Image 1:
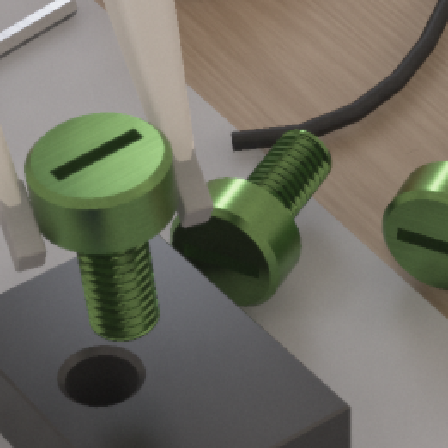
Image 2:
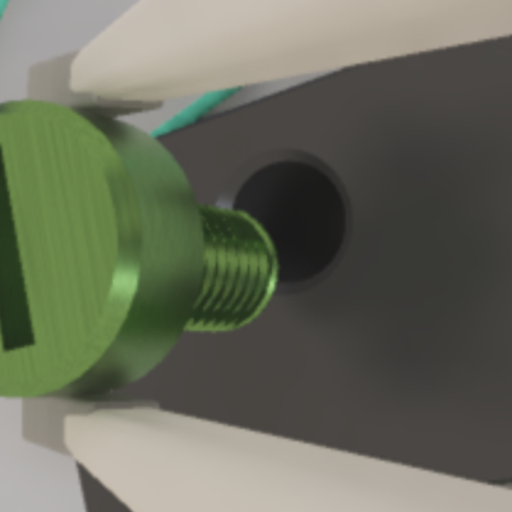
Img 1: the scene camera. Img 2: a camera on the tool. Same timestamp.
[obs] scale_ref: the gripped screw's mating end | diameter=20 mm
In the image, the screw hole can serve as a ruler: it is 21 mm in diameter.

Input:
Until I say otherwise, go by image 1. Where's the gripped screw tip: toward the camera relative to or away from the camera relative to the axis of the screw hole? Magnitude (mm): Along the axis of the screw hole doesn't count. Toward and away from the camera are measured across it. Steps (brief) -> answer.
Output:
Image 1: tip at (124, 318), screw hole at (101, 375)
Image 2: tip at (222, 270), screw hole at (280, 221)
Let g be the gap along the axis, d the offset away from image 1's camera, and s the offset to the right in image 1
s ≈ 8.1 mm
In image 1 it looks 14.7 mm out along the axis: 0.72 g + 0.69 d - 0.01 s = 14.7
In image 2 it looks 8.3 mm out along the axis: 0.44 g - 0.88 d + 0.17 s = 8.3
Solving: g = 19.0 mm, d = 1.6 mm
=> Away, 1.6 mm

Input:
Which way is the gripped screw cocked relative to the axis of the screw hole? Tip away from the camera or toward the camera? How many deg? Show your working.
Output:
If it were straight, the gripped screw would be seen about 48° from end-on
It's seen about 47° from end-on
Its back end leans 48 - 47 = 1° toward the camera, so its tip points away from the camera
=> Away, 1°

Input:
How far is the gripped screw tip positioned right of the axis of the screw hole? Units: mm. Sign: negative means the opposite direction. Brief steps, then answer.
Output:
Tip at (124, 318), screw hole at (101, 375)
Gap along the axis ≈ 19.0 mm
Pushed straight in, it lands at (129, 368)
Its miss has a component of 29.0 px right
Scale that way ≈ 3.58 px/mm
Offset = 29.0 / 3.58 = 8.1 mm
=> 8.1
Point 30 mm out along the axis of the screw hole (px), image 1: (92, 295)
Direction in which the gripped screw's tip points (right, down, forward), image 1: [0.09, 0.67, 0.73]
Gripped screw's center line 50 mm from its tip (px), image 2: (36, 250)
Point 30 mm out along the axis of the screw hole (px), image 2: (191, 216)
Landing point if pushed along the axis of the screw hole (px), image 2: (277, 270)
